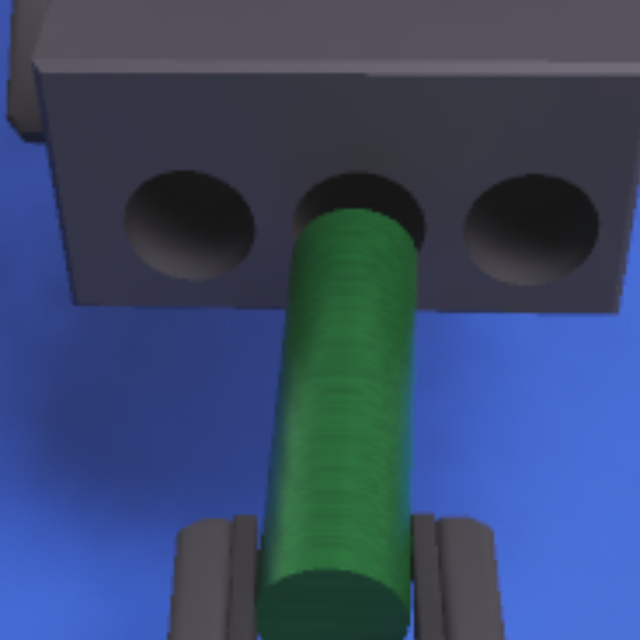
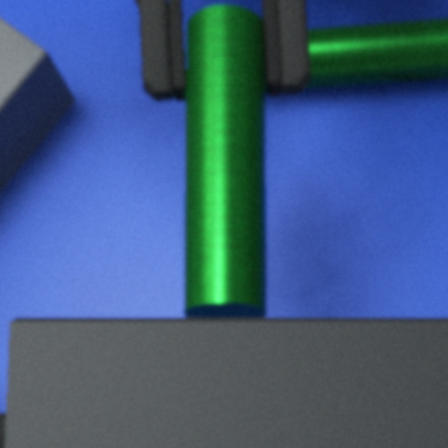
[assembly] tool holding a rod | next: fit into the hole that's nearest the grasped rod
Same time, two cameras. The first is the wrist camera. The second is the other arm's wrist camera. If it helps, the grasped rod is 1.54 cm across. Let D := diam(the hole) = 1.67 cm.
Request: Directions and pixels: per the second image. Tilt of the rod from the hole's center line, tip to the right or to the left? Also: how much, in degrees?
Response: 0 deg
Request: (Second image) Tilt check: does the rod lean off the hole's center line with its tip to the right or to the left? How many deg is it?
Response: 0 deg
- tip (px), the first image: (354, 261)
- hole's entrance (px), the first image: (358, 229)
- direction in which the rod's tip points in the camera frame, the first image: [0.08, -0.74, 0.67]
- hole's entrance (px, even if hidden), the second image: (223, 349)
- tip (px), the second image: (225, 314)
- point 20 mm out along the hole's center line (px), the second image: (223, 245)
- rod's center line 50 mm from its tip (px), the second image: (225, 63)
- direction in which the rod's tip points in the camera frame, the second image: [0.00, 0.99, -0.15]
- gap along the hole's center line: 6.6 mm
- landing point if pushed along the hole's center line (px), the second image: (225, 349)
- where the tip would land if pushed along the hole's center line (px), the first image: (356, 228)
